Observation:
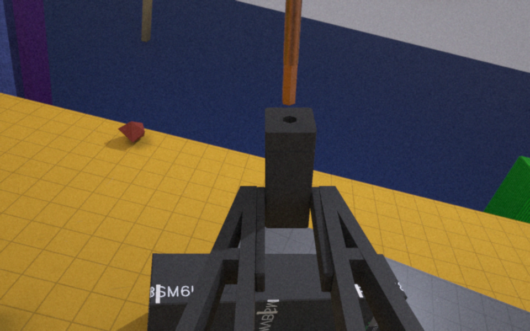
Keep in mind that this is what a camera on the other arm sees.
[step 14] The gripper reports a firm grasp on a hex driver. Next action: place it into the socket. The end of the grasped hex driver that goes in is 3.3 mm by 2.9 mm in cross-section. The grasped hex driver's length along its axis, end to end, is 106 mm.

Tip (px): (288, 102)
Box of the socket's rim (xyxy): [282, 115, 296, 123]
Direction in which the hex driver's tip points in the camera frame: [-0.01, 0.78, 0.63]
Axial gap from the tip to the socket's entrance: 5 mm
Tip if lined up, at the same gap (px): (290, 100)
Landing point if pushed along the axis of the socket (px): (287, 121)
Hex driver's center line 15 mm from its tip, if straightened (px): (290, 38)

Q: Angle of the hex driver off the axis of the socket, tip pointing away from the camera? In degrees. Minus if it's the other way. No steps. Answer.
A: +4

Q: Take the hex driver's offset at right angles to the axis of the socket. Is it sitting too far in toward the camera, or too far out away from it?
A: Too far in toward the camera

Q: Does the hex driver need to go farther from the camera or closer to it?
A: Farther from the camera, by 1 mm.

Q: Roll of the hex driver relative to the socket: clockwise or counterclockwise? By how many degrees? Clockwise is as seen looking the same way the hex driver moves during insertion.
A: Hard to tell from this view: somewhere between 21° clockwise and 12° counterclockwise. I'd look again from closer, or from another side.
